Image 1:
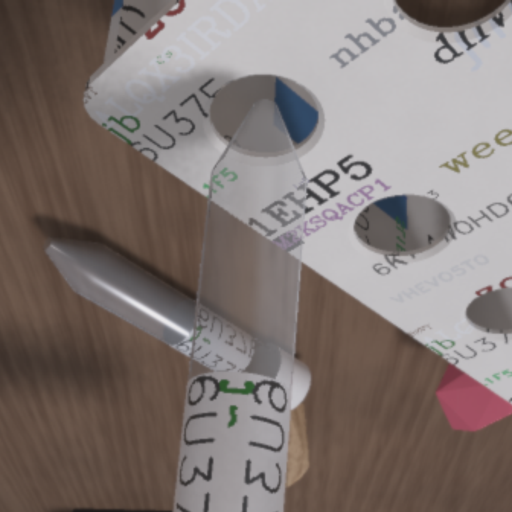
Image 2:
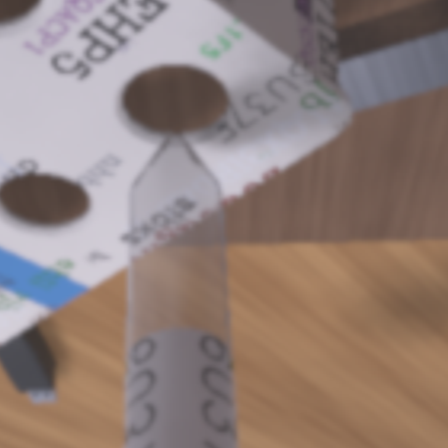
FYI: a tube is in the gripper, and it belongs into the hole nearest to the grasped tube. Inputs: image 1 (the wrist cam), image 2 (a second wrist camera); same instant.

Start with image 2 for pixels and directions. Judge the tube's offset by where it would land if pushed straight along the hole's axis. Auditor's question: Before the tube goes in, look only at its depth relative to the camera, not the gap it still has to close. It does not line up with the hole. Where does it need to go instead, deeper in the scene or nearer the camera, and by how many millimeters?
Nearer the camera, 5.6 mm
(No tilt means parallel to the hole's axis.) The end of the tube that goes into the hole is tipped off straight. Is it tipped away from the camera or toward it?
away
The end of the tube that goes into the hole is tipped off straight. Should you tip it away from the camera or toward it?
toward
